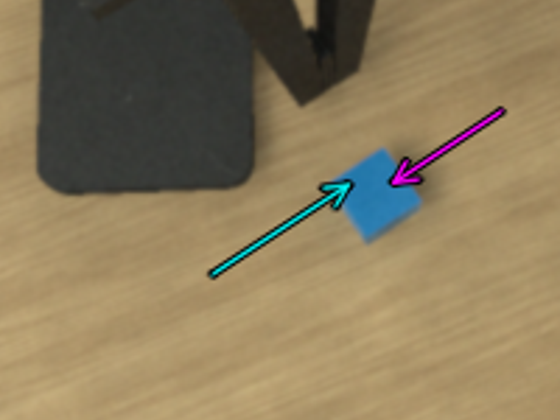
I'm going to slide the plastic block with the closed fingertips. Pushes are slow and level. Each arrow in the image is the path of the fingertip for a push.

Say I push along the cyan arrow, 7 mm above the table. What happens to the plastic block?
It slides, and turns clockwise by about 40° (seen from above).

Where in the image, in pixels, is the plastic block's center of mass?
[375, 197]

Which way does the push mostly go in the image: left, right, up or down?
right

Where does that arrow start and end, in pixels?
From [212, 274] to [348, 185]
